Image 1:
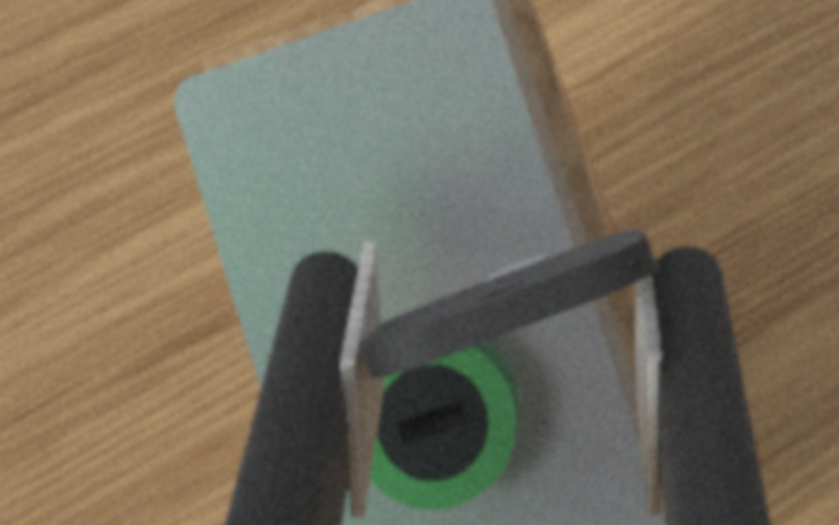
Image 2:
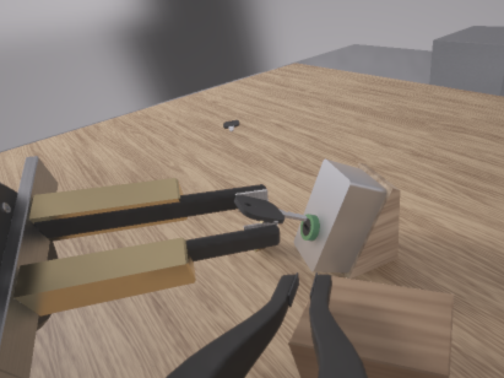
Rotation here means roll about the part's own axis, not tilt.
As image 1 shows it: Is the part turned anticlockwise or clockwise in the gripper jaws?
Anticlockwise
